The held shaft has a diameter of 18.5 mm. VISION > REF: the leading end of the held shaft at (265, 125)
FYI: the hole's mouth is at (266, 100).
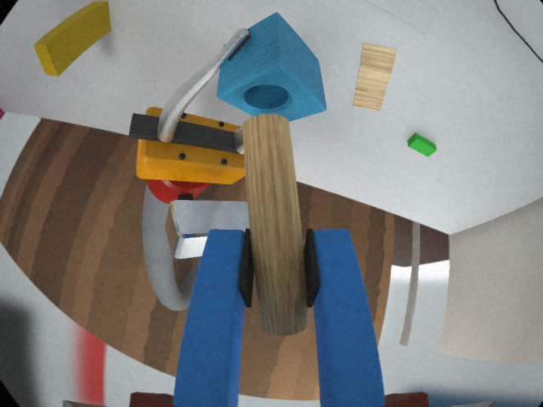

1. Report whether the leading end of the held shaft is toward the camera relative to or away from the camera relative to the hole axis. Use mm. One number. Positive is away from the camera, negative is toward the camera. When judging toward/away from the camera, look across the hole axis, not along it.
-2.8
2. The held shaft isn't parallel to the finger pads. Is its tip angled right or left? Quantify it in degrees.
Left, 6°
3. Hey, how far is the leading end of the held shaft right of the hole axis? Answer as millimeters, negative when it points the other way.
-0.3
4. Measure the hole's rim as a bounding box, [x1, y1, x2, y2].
[243, 87, 288, 111]
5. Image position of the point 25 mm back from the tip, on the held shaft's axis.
(271, 186)
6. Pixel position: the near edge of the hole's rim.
(266, 87)
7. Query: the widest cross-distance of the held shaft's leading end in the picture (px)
46 px
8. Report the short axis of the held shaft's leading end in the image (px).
21 px
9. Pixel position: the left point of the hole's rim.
(243, 101)
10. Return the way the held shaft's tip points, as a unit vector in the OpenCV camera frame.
[-0.10, -0.99, 0.10]
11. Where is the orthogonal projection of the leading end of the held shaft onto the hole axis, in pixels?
(266, 128)
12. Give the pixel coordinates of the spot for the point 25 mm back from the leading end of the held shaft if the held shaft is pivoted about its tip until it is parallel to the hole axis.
(267, 187)
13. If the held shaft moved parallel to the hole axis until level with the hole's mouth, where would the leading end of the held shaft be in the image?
(265, 96)
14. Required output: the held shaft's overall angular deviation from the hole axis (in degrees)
4°
